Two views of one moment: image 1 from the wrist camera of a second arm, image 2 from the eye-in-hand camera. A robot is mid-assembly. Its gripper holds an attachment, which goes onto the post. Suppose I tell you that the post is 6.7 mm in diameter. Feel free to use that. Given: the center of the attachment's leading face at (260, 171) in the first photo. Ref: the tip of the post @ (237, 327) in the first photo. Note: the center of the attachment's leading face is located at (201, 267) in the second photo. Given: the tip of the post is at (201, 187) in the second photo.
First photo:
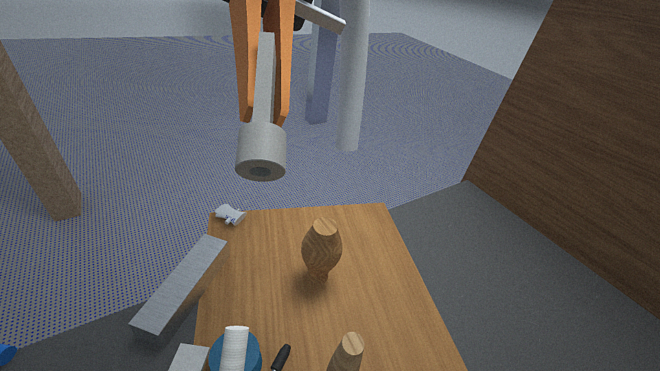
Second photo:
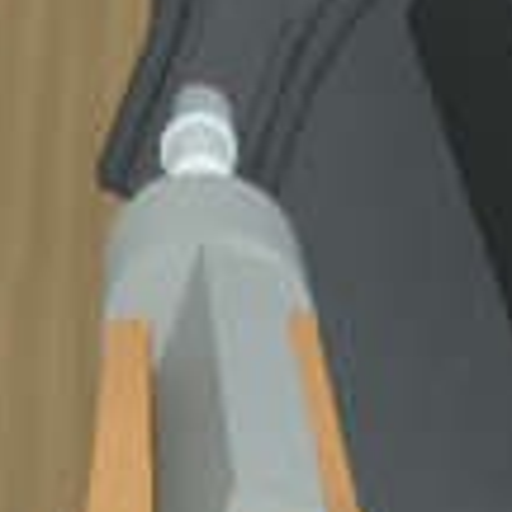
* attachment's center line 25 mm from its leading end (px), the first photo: (264, 109)
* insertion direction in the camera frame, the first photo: [-0.06, 0.96, -0.27]
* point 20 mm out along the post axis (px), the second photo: (204, 223)
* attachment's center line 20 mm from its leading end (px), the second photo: (213, 364)
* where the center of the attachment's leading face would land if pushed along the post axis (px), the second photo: (194, 174)
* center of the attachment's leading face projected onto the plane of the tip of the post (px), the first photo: (240, 328)
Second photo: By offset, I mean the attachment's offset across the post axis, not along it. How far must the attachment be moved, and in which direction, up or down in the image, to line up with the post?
1 mm down
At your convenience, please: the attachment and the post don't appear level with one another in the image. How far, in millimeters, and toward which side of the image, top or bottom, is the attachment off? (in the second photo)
Toward the top, 1 mm
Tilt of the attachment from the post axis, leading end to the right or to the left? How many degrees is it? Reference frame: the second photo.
1.8° left
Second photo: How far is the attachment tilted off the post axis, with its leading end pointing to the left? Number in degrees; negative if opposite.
1.8
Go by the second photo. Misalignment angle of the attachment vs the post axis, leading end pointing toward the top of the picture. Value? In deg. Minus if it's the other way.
9.3
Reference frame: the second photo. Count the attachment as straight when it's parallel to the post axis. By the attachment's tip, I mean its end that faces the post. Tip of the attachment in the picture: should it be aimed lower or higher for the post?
lower
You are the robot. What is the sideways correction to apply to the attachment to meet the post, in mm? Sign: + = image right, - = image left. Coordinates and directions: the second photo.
+1 mm
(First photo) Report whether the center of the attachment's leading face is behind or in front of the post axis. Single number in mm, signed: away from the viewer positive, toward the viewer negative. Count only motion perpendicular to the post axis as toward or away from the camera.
-1
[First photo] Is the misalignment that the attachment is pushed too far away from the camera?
No
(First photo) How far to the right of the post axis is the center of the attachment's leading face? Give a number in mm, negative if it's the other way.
1
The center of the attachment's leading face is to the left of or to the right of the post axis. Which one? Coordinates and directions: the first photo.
right
